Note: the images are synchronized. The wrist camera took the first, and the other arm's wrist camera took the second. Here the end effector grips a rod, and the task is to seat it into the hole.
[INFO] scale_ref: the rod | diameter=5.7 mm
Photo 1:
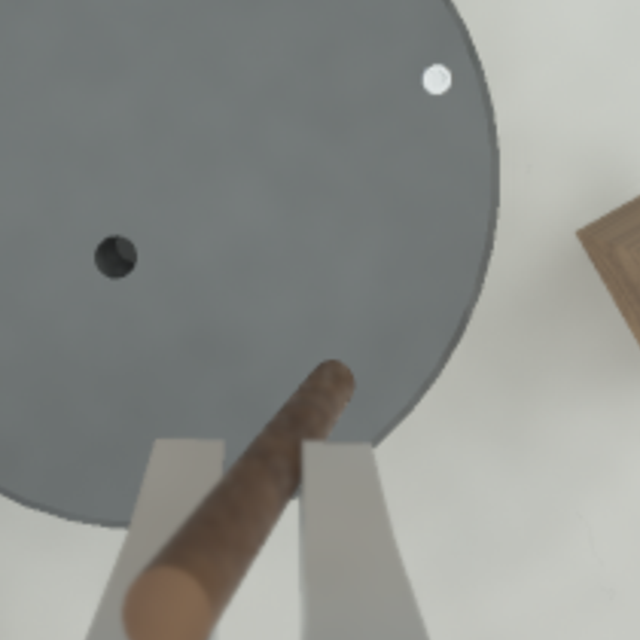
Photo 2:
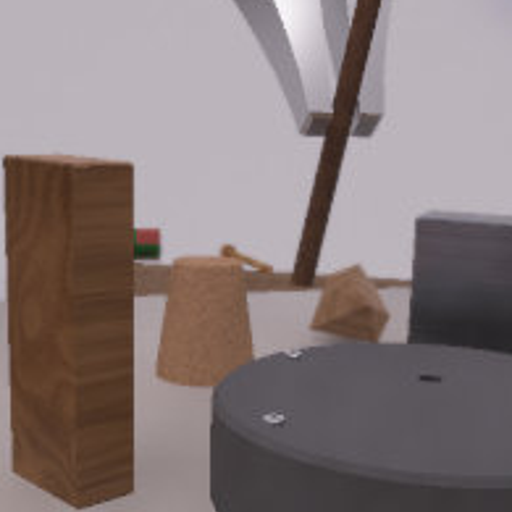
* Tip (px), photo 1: (332, 383)
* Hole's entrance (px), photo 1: (115, 257)
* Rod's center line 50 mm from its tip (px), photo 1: (246, 504)
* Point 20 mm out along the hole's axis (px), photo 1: (94, 273)
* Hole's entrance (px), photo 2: (430, 378)
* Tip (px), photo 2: (301, 284)
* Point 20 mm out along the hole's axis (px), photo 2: (435, 300)
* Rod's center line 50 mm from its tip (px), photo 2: (349, 84)
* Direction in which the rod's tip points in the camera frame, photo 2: [-0.22, 0.96, 0.19]
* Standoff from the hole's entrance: 22.0 mm
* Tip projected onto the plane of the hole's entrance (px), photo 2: (297, 369)
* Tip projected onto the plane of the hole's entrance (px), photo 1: (324, 350)
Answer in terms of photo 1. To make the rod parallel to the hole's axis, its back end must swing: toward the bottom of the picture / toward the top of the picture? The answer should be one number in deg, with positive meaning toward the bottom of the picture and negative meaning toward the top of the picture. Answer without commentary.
1.1
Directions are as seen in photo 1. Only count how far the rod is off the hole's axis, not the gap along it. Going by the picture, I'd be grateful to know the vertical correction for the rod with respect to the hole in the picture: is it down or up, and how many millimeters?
Up, 13.3 mm
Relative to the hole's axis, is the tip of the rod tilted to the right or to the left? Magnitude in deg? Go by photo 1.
Right, 11.3°
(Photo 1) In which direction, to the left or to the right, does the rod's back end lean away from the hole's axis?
Left
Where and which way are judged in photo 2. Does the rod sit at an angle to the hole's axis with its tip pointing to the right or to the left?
Left
